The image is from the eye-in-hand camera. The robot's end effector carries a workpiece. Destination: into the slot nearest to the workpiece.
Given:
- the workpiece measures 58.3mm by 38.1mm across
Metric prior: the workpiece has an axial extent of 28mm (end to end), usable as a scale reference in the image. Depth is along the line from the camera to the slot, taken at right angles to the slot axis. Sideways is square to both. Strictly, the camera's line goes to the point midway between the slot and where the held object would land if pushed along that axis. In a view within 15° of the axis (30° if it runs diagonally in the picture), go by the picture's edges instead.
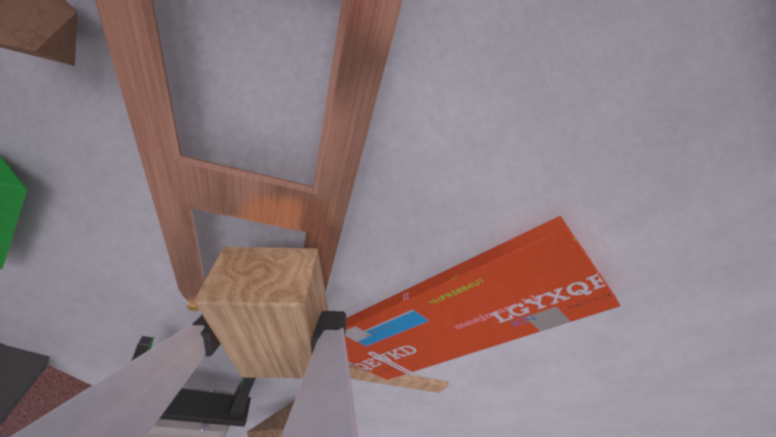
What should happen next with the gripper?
Swing the workpiece's back end 2.6° further from the camera, pivoting on its leading end. Turn it 14.9° clockwise, as seen from its back end. Move the workpiece 18 mm to the left and 3 mm nearer to the camera. Then slide it straight in.
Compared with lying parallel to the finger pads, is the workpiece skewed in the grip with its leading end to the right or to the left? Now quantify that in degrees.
Left, 0.7°
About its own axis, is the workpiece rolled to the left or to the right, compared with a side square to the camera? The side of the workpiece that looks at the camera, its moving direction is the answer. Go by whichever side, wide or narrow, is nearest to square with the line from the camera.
Left
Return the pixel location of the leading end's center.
[285, 290]
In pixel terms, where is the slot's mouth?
[250, 271]
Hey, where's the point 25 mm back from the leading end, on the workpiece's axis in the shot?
[269, 339]
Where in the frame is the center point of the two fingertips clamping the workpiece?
[277, 318]
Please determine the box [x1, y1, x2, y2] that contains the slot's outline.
[189, 209, 305, 314]
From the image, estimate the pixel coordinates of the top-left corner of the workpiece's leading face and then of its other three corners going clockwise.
[227, 246], [316, 248], [329, 324], [260, 322]
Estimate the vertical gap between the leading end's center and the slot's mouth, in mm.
3 mm
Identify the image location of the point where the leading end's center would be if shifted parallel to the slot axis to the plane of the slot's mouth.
[286, 285]
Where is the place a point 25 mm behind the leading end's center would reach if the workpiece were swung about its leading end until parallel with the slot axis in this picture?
[269, 341]
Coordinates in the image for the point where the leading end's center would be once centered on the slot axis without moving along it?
[248, 275]
